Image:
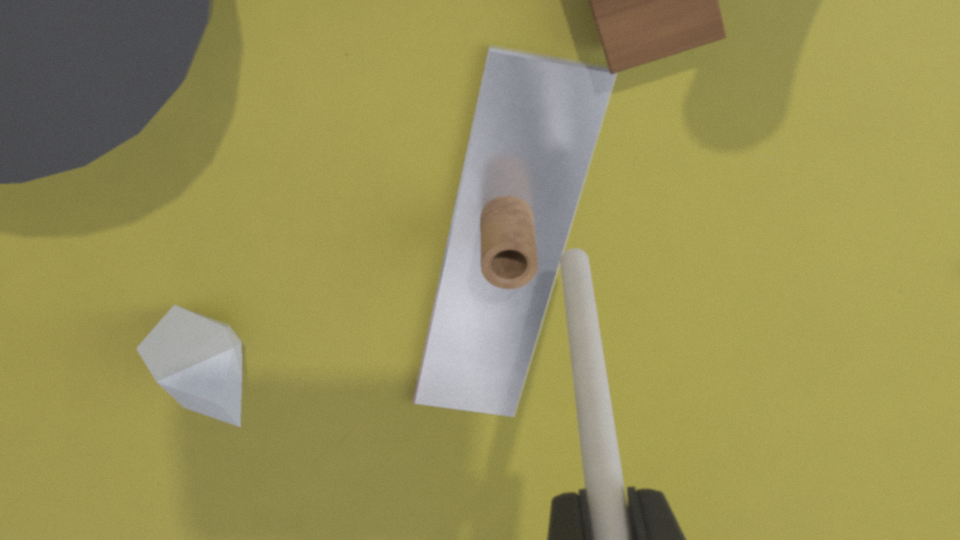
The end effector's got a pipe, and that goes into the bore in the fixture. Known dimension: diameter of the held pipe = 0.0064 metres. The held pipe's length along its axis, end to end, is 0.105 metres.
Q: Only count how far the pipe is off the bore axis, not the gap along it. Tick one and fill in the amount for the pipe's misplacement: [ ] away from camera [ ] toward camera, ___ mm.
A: Toward camera, 2 mm

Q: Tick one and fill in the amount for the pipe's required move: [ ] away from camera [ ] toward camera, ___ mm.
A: Away from camera, 2 mm

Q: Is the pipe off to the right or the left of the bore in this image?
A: The right

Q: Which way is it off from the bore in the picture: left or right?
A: Right

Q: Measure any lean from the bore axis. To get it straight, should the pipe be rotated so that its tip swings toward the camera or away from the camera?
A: Toward the camera

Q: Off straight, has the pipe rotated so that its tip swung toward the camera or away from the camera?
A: Away from the camera

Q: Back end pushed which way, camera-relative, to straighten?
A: Away from the camera.
